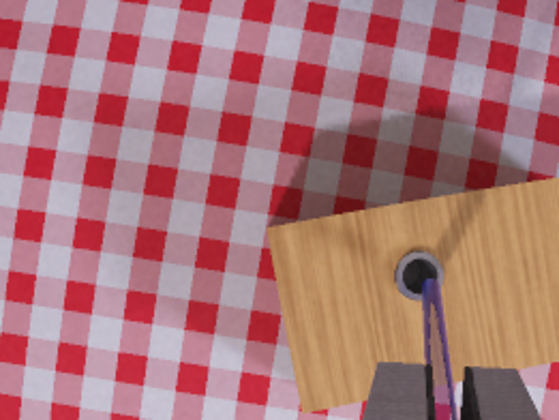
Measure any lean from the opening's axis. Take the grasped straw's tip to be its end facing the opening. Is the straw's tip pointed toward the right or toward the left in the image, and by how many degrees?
Toward the right, 9°
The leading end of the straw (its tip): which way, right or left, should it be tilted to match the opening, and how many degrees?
Left, 9°
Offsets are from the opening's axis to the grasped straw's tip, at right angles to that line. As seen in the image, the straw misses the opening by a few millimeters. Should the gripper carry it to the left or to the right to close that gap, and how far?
To the left, 1.2 mm
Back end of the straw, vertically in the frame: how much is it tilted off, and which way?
10°, down
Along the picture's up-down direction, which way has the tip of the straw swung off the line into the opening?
Upward
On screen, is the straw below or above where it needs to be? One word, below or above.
below
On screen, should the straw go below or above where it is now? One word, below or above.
above
